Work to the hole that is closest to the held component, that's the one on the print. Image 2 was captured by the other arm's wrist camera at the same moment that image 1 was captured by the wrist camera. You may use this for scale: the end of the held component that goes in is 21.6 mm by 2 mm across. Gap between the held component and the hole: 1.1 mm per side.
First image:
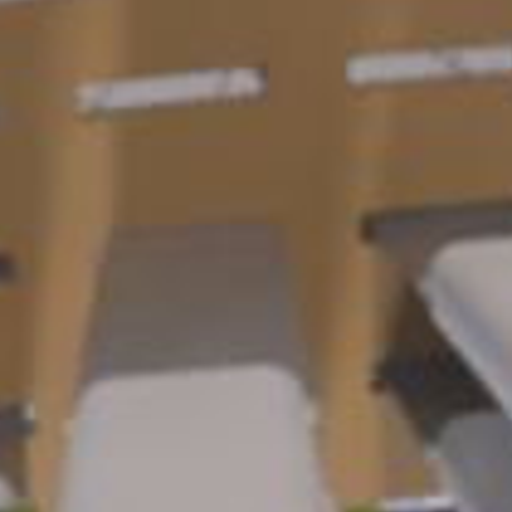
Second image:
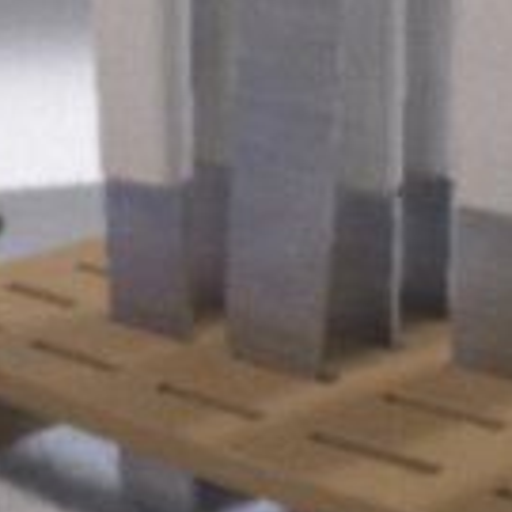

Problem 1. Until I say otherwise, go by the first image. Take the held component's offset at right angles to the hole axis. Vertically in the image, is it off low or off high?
High

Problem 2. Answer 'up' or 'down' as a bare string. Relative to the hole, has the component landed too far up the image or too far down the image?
up

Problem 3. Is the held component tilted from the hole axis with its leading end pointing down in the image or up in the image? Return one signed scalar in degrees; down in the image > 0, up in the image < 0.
0

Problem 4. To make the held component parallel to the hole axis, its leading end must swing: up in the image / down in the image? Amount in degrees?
0°

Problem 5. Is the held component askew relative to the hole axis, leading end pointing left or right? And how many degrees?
5° right

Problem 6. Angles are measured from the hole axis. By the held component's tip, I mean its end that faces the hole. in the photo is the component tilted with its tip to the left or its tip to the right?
right

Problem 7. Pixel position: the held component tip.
(191, 226)

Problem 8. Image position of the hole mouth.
(188, 249)

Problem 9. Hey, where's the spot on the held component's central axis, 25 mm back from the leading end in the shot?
(191, 276)

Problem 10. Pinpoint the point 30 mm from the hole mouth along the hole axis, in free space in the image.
(211, 310)

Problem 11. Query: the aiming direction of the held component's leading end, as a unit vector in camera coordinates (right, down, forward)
[0.00, -0.44, 0.90]

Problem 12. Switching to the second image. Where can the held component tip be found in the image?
(270, 364)

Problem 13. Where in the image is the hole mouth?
(284, 366)

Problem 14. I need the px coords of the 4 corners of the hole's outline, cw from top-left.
(228, 355), (242, 349), (342, 377), (328, 383)

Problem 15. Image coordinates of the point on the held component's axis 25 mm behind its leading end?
(278, 236)

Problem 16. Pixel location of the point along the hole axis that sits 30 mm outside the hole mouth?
(282, 209)

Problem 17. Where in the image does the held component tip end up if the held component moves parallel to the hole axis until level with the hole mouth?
(270, 370)

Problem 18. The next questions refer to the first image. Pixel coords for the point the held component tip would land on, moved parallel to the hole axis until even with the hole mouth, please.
(190, 224)

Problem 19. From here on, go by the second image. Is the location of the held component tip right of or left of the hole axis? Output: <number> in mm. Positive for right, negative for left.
-3

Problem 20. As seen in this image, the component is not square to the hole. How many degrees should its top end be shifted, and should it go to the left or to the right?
4 degrees, to the left

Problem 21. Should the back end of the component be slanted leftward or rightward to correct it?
It should be slanted leftward.
